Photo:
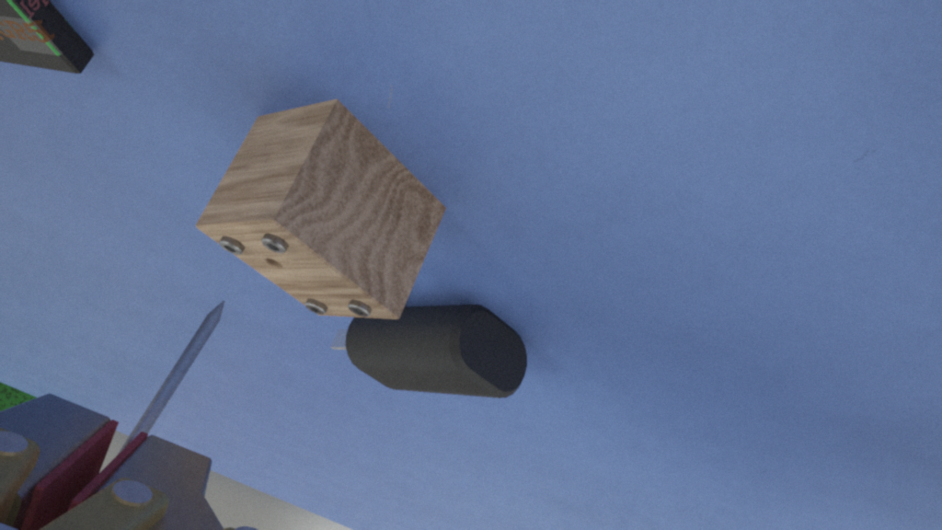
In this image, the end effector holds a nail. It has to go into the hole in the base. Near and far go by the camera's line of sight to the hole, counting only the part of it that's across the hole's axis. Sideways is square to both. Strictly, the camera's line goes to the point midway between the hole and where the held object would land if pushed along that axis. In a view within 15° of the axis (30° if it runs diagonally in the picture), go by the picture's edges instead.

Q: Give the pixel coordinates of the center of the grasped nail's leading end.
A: [224, 301]
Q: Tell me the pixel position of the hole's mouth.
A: [273, 263]
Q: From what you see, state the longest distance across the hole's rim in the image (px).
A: 18 px
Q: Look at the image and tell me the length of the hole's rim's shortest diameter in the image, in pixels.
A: 6 px
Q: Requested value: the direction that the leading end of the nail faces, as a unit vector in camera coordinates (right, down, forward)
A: [0.38, -0.81, 0.45]
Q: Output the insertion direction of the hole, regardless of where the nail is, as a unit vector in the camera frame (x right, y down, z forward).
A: [0.34, -0.85, 0.40]
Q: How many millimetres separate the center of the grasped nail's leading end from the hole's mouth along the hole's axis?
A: 14.6 mm
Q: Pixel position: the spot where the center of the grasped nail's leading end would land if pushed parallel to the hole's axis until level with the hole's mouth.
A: [264, 225]
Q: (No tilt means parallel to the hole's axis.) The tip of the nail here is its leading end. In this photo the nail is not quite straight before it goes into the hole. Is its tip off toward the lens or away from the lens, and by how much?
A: Away from the lens, 2°
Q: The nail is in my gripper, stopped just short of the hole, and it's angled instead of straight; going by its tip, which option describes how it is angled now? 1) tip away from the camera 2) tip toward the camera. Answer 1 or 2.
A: 1
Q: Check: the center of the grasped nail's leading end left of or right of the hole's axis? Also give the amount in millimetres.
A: Left, 4.4 mm
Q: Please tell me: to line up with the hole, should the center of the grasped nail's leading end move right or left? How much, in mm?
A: Right, 4.4 mm
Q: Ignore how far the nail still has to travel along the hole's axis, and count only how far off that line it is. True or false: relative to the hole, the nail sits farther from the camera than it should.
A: False
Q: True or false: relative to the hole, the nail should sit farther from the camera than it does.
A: True
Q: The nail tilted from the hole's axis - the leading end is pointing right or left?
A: Right
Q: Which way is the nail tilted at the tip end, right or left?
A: Right
